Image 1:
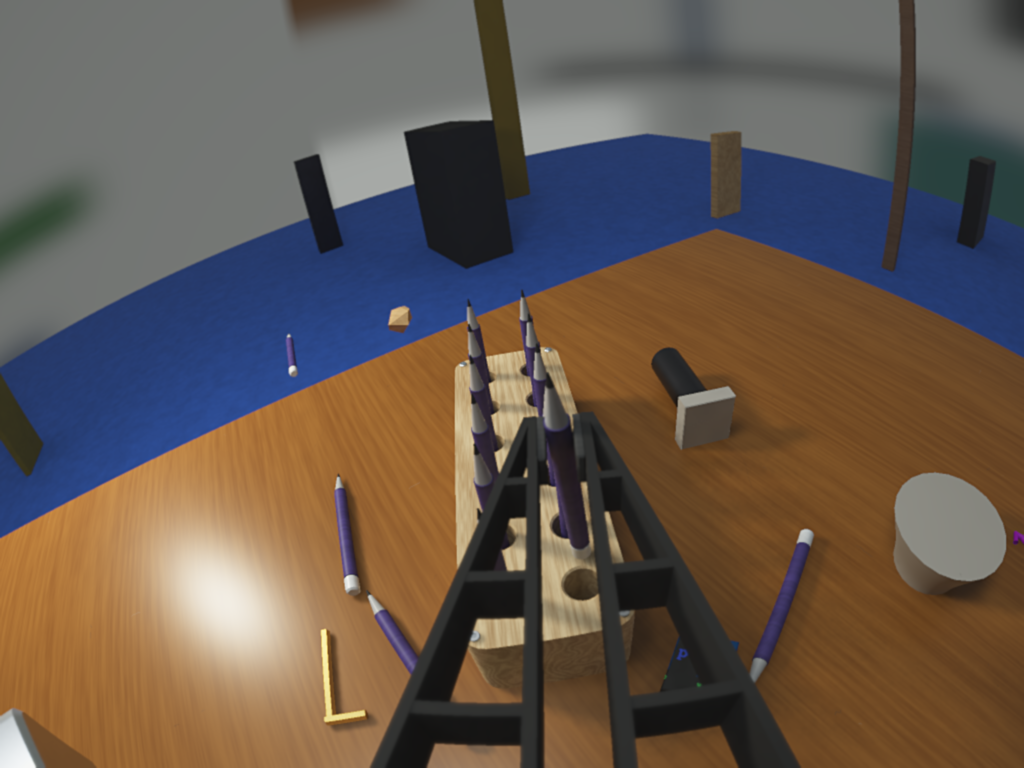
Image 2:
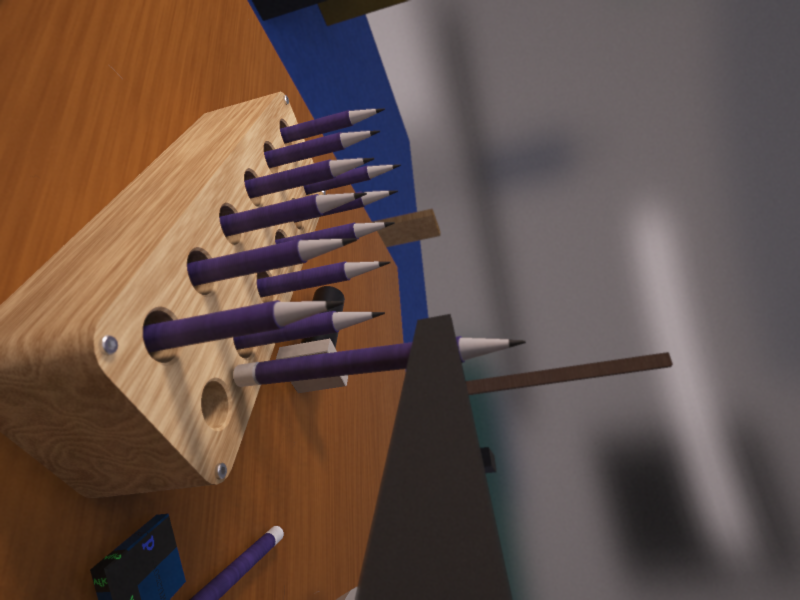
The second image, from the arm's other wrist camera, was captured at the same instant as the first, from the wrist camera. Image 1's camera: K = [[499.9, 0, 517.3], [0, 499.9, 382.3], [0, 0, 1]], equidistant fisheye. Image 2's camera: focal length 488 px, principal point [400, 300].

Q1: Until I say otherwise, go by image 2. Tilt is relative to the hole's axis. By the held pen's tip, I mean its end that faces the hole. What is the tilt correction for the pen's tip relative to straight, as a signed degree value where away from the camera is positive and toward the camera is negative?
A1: -8°
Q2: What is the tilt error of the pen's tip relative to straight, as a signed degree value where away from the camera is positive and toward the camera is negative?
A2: +8°
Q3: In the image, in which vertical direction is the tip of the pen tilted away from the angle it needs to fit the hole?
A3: Up
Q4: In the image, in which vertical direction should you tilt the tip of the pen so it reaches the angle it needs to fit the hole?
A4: Down
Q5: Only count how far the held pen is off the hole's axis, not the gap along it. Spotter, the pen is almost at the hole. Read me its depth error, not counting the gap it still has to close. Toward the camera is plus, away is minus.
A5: -11 mm
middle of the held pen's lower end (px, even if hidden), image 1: [581, 552]
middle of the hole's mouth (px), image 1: [582, 583]
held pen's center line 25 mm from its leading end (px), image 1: [575, 520]
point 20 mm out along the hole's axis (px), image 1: [580, 554]
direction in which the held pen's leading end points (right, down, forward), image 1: [0.19, 0.72, 0.66]
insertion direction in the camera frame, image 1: [0.13, 0.81, 0.57]
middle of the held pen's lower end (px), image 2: [238, 375]
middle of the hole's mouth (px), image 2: [217, 404]
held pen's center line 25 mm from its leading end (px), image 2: [301, 368]
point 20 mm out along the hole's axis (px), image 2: [274, 395]
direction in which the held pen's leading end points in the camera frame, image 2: [-0.93, 0.15, 0.33]
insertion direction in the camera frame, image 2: [-0.96, 0.18, 0.20]
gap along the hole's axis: 2 mm
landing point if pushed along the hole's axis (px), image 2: [233, 376]
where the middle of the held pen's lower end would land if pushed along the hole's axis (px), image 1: [581, 554]
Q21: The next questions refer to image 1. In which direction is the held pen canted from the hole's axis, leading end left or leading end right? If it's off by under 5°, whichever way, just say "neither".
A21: neither
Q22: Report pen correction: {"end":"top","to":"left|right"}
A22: {"end":"top","to":"right"}
